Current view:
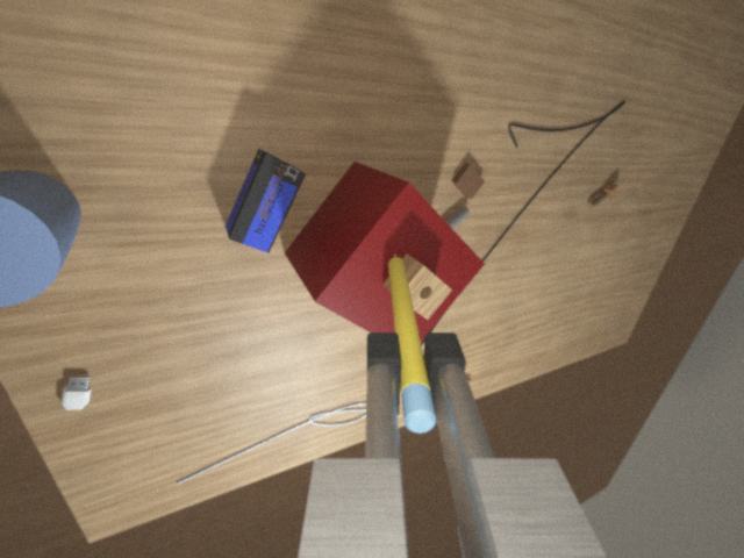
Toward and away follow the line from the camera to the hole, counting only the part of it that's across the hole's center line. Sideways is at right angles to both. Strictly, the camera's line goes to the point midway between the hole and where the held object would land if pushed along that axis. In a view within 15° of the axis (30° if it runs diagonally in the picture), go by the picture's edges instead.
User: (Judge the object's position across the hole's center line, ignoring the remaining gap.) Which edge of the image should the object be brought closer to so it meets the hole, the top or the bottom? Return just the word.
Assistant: bottom

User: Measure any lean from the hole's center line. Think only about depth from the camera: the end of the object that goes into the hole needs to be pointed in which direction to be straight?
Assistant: Toward the camera

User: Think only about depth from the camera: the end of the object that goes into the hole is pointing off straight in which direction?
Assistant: Away from the camera

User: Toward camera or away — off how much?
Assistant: 48.9 mm toward the camera.

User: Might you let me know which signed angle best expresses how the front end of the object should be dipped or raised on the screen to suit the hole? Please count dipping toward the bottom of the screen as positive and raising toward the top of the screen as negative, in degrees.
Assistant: +16.5°

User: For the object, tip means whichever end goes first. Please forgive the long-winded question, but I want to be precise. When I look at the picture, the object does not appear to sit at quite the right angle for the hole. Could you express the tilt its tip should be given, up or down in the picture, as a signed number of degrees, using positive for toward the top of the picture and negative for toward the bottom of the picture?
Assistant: -16.5°

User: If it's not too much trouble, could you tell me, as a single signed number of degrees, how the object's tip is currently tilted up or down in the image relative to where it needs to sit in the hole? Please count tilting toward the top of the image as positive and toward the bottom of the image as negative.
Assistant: +16.5°
